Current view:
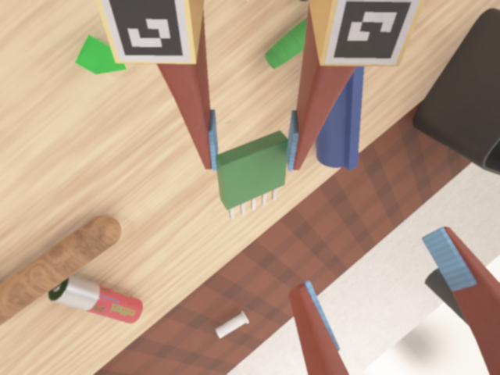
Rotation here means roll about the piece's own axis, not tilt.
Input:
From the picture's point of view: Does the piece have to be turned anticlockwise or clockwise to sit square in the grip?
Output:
Clockwise
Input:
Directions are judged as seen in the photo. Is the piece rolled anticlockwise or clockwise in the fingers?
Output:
Anticlockwise
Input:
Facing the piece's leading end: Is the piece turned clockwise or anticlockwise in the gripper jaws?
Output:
Clockwise
